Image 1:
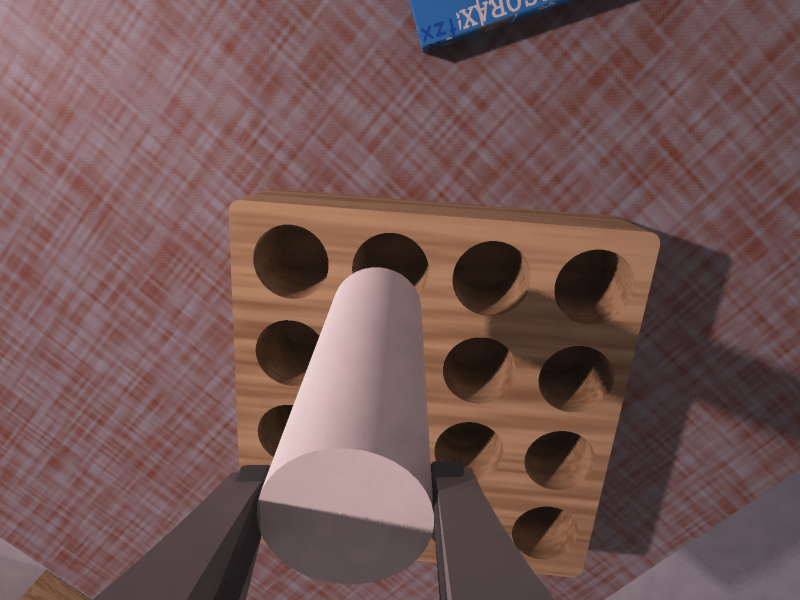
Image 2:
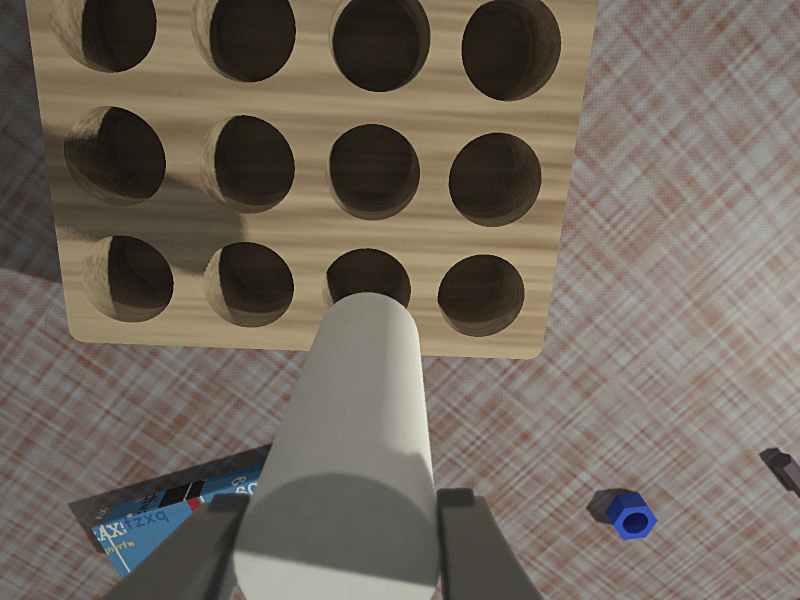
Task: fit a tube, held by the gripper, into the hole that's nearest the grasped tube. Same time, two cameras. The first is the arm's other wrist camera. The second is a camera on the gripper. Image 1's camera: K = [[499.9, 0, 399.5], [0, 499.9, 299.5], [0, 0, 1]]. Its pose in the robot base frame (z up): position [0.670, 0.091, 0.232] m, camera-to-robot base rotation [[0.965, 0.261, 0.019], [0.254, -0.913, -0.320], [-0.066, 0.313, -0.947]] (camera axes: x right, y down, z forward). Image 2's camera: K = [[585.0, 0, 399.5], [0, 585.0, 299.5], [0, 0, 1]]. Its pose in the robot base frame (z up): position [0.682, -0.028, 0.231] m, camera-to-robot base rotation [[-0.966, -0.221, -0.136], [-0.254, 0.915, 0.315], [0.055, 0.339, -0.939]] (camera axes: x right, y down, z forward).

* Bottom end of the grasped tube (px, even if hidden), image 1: [377, 308]
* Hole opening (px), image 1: [390, 270]
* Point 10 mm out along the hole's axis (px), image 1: [388, 277]
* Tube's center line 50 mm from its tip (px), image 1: [364, 392]
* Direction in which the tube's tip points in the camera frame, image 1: [0.02, -0.37, 0.93]
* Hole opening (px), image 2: [366, 291]
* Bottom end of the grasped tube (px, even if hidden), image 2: [368, 339]
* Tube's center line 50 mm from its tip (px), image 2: [356, 428]
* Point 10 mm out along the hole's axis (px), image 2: [366, 301]
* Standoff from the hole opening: 43.6 mm
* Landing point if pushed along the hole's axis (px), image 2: [367, 289]
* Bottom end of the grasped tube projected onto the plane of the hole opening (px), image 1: [389, 272]
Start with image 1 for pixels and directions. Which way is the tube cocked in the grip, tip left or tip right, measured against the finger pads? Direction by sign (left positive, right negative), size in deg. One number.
-1
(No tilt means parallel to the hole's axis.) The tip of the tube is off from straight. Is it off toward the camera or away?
toward
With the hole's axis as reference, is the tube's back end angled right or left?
Right
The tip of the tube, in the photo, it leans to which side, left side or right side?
left
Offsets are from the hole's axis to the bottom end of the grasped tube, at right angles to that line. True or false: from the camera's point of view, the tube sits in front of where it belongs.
False
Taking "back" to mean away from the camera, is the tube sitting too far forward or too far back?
too far back
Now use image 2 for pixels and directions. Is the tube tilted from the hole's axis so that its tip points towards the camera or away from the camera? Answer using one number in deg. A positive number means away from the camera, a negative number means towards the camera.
+3
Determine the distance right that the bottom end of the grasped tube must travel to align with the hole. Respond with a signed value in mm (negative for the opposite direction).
-0.5
